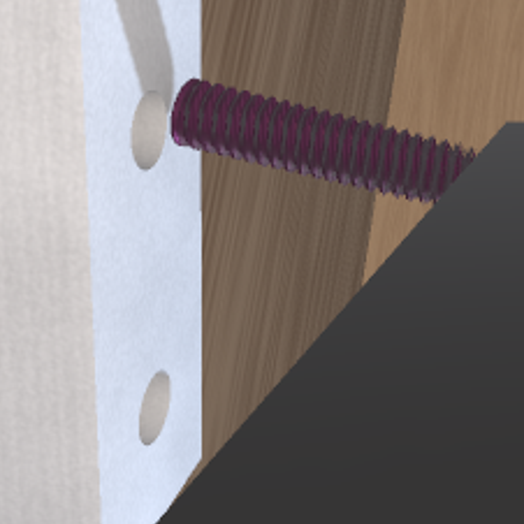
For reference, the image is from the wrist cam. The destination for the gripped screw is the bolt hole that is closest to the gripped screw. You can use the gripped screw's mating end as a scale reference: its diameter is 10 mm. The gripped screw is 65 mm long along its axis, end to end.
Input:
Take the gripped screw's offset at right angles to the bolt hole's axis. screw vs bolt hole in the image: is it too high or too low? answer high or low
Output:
high
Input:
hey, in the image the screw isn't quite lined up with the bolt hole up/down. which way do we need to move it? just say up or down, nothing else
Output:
down
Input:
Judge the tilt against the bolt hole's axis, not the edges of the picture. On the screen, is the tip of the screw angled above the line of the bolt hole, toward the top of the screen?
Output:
Yes
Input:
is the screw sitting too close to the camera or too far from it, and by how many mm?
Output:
too far from the camera, 4.6 mm
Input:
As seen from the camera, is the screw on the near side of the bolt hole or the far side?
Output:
far
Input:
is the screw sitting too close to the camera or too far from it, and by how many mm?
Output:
too far from the camera, 4.6 mm
